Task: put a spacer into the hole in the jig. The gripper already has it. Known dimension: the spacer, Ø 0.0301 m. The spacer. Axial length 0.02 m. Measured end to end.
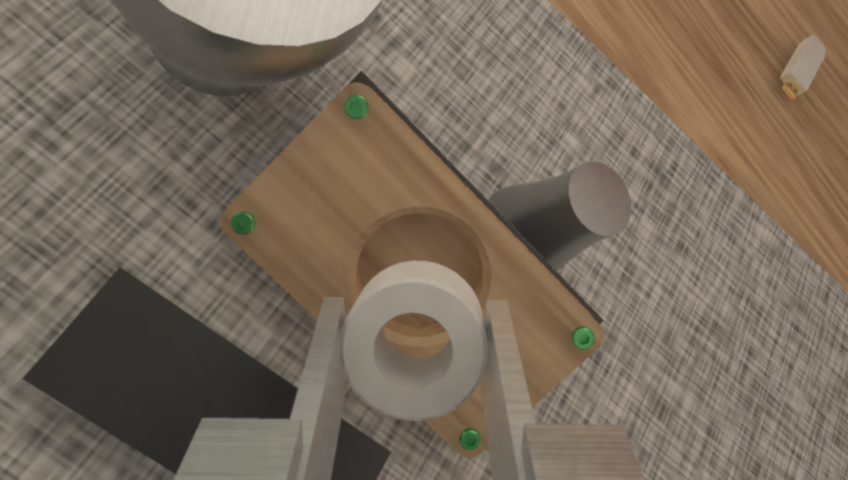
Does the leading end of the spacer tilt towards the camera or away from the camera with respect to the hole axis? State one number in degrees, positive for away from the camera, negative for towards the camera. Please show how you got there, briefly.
Leading end at x=418, y=324
10 mm back along its center line: x=415, y=337
If it were straight, that would be at x=417, y=339
The difference has a component of 2.1 px towards the camera
At about 4.43 px/mm, that's 2.1 / 4.43 = 0.5 mm
Its back end leans asin(0.5 / 10) = 3° that way, so its leading end points away from the camera
=> 3

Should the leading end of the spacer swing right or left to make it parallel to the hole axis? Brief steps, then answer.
Leading end at x=418, y=324
10 mm back along its center line: x=415, y=337
If it were straight, that would be at x=417, y=339
The difference has a component of 2.2 px left
At about 4.64 px/mm, that's 2.2 / 4.64 = 0.5 mm
Its back end leans asin(0.5 / 10) = 3° that way, so its leading end points right
=> Left

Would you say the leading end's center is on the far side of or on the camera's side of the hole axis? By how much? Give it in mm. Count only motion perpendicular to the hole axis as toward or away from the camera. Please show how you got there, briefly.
Leading end at x=418, y=324, hole at x=419, y=278
Gap along the axis ≈ 22.2 mm
Pushed straight in, it lands at x=418, y=298
Its miss has a component of 20.2 px away from the camera
Scale that way ≈ 3.69 px/mm
Offset = 20.2 / 3.69 = 5.5 mm
=> Far side, 5.5 mm

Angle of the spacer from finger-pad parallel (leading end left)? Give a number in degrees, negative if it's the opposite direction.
-3
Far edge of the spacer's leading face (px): x=417, y=387
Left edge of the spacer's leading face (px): x=353, y=323
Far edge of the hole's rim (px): x=419, y=339
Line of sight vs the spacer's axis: 16 degrees
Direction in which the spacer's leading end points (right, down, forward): [0.04, -0.14, 0.99]
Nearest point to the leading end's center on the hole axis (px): x=419, y=301
